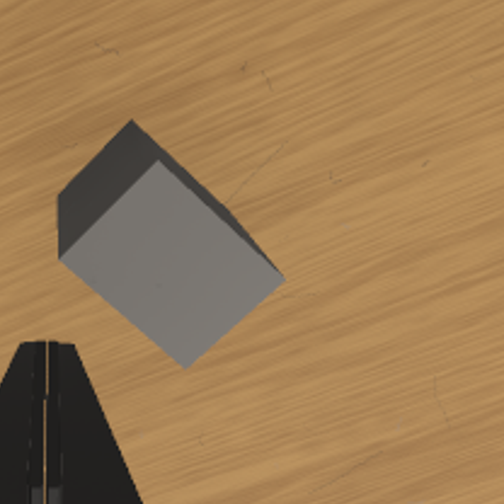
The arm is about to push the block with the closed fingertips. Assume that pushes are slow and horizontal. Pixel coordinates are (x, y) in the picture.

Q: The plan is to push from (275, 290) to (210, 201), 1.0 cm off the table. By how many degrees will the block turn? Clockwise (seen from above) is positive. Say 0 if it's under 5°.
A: -30
